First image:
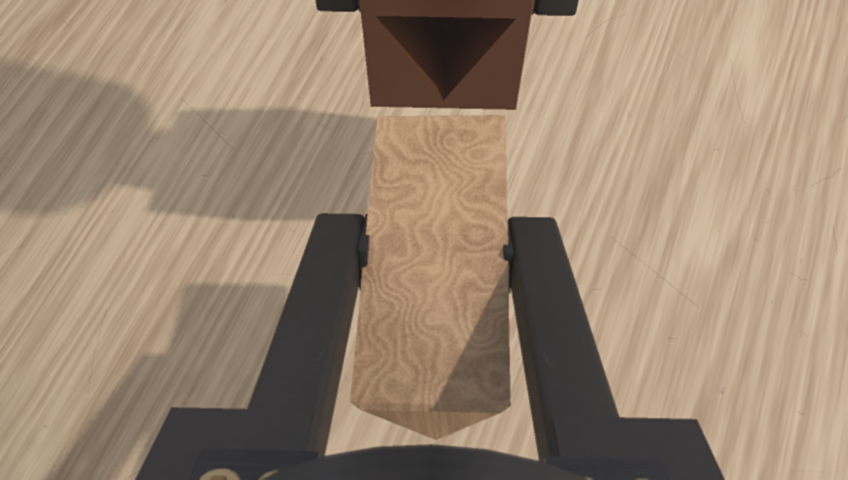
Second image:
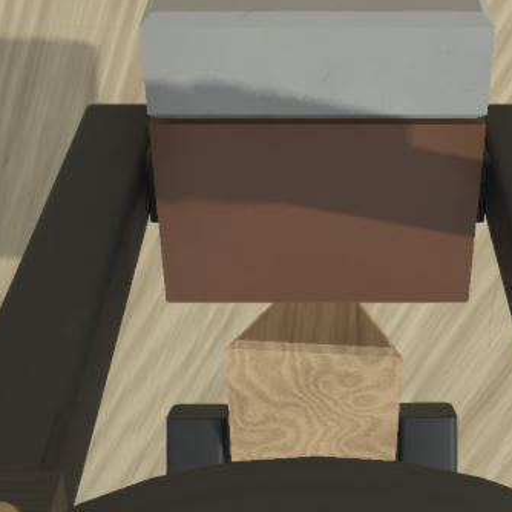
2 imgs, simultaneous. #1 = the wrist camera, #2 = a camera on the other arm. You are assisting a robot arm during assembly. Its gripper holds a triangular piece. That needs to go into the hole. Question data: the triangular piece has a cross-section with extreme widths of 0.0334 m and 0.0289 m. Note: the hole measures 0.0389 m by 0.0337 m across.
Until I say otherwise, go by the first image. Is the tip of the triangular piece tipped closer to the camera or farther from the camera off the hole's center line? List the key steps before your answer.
If it were straight, the triangular piece would be seen about 51° from end-on
It's seen about 52° from end-on
Its back end leans 52 - 51 = 1° farther from the camera, so its tip points closer to the camera
Answer: closer
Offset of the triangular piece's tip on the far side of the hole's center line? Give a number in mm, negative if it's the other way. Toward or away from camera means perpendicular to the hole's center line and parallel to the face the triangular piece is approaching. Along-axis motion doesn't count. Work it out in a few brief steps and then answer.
The first image: tip at (442, 135), hole at (444, 47)
The second image: tip at (317, 312), hole at (317, 204)
Let g be the gap along the axis, d the offset away from the first image's camera, and s the offset to the right in the first image
s ≈ 0.0 mm
In the first image it looks 23.1 mm out along the axis: 0.69 g + 0.72 d = 23.1
In the second image it looks 20.9 mm out along the axis: 0.81 g - 0.58 d = 20.9
Solving: g = 28.9 mm, d = 4.4 mm
Answer: 4.4
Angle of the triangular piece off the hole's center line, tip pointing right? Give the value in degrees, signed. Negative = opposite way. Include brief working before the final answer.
Tip at (442, 135)
50 mm back along its center line: (436, 303)
If it were straight, that would be at (438, 301)
The difference has a component of 2.2 px left
At about 4.22 px/mm, that's 2.2 / 4.22 = 0.5 mm
Its back end leans asin(0.5 / 50) = 1° that way, so its tip points right
Answer: 1
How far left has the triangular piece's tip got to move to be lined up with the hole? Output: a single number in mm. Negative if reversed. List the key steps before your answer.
Tip at (442, 135), hole at (444, 47)
Gap along the axis ≈ 28.8 mm
Pushed straight in, it lands at (444, 58)
Its miss has a component of 0.1 px left
Scale that way ≈ 3.44 px/mm
Offset = 0.1 / 3.44 = 0.0 mm
Answer: 0.0
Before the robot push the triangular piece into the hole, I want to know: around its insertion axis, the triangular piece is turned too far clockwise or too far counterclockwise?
Too far counterclockwise
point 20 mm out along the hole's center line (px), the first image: (443, 100)
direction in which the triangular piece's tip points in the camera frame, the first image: [0.04, -0.87, 0.49]
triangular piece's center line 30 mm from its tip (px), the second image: (315, 419)
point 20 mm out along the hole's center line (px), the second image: (317, 292)
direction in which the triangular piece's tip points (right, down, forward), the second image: [0.01, -0.83, -0.56]
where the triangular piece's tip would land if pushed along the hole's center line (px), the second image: (317, 190)
